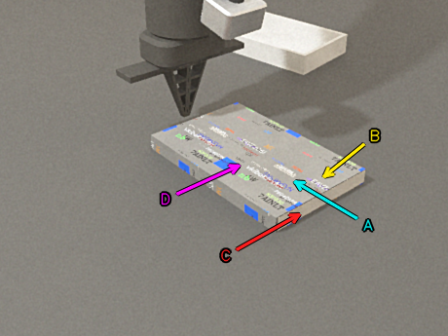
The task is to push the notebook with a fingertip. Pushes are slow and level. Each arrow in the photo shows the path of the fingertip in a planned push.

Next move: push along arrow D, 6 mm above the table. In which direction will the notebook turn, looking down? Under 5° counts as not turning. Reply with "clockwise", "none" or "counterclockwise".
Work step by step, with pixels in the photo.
The push goes from [177, 193] to [238, 165].
In the photo, it goes mostly right.
The center of mass is at [253, 158].
The push's line passes through the center of mass.
Pushing right, through the center of mass, slides it with almost no turn.
Answer: none
